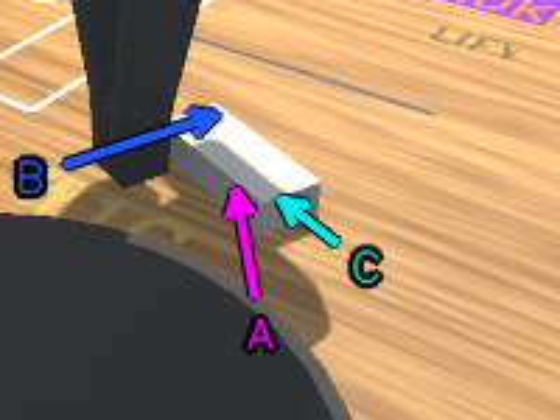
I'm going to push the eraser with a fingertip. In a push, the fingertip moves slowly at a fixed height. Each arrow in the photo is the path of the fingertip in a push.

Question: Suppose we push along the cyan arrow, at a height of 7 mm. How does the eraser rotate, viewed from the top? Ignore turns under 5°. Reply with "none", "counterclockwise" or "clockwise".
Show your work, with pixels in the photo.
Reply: The push goes from (335, 242) to (281, 199).
In the photo, it goes mostly left.
The center of mass is at (236, 165).
The push's line passes through the center of mass.
Pushing left, through the center of mass, slides it with almost no turn.
Answer: none
